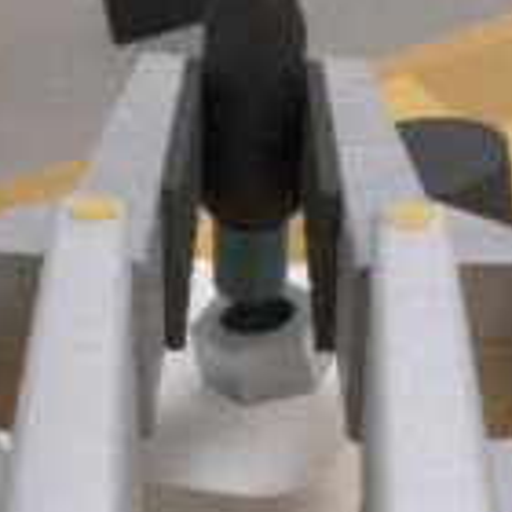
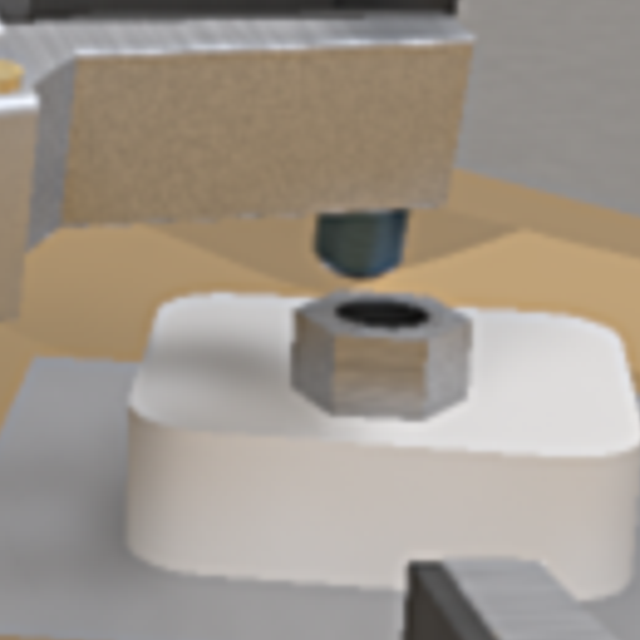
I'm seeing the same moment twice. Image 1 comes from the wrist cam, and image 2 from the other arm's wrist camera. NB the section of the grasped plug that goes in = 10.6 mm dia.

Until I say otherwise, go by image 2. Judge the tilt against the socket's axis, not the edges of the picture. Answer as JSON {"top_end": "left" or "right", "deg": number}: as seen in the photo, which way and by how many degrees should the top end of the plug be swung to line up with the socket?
{"top_end": "left", "deg": 5}
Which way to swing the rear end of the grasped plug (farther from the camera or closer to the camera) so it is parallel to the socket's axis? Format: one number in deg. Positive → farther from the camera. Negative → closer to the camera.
10
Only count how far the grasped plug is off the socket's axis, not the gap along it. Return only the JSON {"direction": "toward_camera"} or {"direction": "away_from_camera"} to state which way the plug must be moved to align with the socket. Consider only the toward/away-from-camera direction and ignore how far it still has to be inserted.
{"direction": "away_from_camera"}
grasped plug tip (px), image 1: [250, 292]
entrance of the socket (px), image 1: [257, 314]
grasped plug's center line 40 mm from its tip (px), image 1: [254, 22]
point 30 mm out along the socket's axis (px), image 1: [217, 130]
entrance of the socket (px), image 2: [383, 314]
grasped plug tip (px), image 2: [355, 265]
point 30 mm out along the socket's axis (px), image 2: [397, 60]
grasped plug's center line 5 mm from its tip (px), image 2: [361, 226]
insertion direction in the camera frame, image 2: [-0.03, 0.97, 0.25]
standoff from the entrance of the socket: 6.2 mm
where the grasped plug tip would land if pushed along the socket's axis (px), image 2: [352, 316]
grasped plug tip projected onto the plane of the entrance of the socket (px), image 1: [258, 328]
